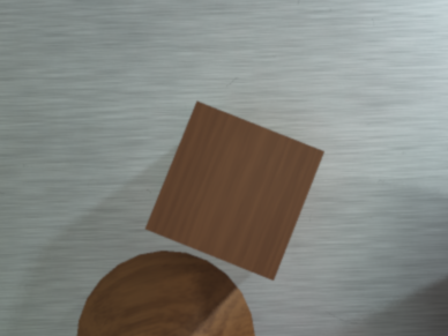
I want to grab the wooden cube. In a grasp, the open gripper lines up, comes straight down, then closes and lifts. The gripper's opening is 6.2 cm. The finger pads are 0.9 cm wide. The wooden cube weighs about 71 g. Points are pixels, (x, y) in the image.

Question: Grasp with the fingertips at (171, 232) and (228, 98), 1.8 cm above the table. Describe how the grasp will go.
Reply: It's held firmly, and lifts cleanly.
